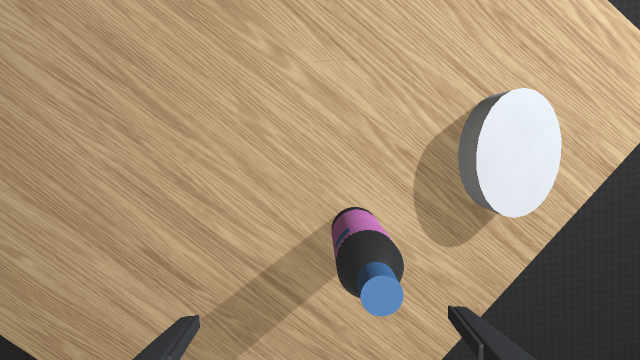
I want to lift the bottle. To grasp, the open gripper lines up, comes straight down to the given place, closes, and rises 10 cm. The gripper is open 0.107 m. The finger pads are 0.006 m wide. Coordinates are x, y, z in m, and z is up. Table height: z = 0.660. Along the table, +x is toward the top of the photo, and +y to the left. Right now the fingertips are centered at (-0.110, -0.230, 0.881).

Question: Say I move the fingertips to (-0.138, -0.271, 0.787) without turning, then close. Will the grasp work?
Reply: Yes.
